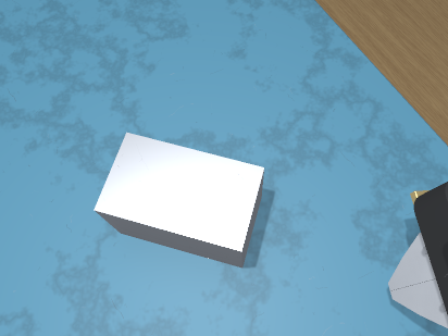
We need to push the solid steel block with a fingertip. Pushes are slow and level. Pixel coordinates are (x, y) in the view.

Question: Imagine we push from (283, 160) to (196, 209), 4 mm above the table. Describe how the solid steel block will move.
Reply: It slides, and turns clockwise by about 20° (seen from above).
